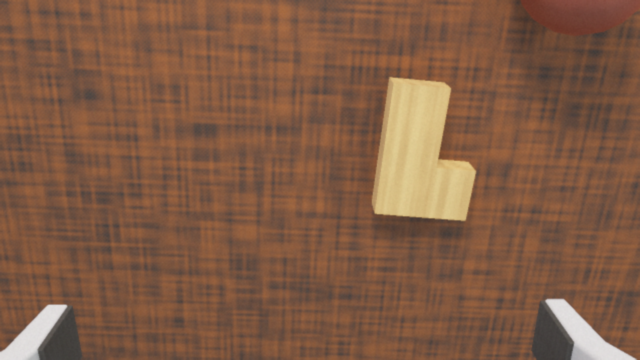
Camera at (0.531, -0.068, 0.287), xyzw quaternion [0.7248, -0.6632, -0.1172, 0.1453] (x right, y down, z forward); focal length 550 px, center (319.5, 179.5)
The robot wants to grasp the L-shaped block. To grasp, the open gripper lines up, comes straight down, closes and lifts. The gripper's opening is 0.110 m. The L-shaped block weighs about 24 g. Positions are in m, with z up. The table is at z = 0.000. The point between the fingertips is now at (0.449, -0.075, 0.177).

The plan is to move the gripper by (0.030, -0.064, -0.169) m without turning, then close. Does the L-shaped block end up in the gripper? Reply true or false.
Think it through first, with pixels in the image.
Open fingertips: (329, 84) and (542, 84)
Their height above the table: 0.008 m
Way in: clear.
The fingers overlap it by 0.007 m from their tips.
Width at the pads: 0.030 m
Once gripped, the pads press on it about 5° from head-on.
Weight: about 24 g
Center of mass: (417, 158), 0.039 m horizontally from the middle of where it's gripped
The pads can hold that.
Answer: true
